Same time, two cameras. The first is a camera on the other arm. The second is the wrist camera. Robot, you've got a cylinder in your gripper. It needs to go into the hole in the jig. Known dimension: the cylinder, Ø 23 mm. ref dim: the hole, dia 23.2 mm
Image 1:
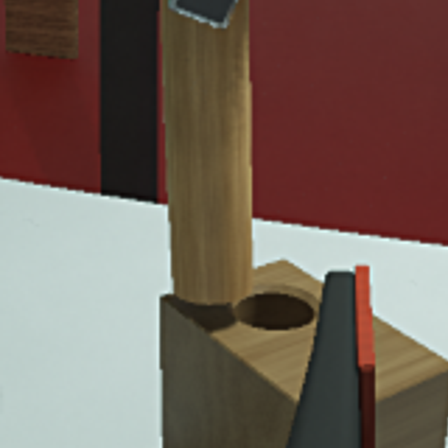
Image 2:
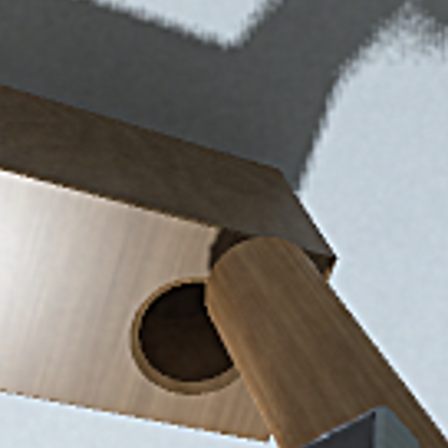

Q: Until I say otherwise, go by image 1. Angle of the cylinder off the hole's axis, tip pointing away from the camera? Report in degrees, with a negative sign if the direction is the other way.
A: -4
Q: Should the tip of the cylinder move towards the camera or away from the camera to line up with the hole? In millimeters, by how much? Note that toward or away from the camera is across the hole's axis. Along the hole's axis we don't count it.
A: away, 3.6 mm
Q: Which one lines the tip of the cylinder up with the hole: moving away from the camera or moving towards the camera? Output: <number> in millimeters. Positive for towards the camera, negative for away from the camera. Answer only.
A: -3.6
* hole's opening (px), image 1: [274, 306]
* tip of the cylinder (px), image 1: [212, 286]
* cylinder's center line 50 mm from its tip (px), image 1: [207, 115]
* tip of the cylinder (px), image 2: [261, 290]
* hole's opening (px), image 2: [196, 337]
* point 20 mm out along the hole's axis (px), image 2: [209, 381]
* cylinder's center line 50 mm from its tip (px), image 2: [340, 413]
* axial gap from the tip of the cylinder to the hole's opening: 7.7 mm
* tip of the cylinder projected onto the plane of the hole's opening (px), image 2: [255, 275]
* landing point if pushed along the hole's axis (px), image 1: [212, 310]
